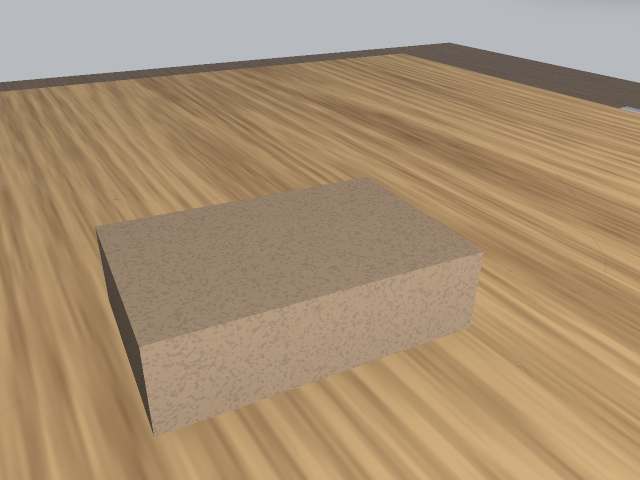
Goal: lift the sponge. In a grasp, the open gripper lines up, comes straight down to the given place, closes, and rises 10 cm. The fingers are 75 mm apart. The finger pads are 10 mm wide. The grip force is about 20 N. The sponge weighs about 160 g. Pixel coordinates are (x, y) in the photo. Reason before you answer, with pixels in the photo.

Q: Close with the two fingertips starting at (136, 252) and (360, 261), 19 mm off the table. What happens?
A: Way in: a finger hits the sponge at (363, 229).
Answer: A finger hits the sponge on the way in.
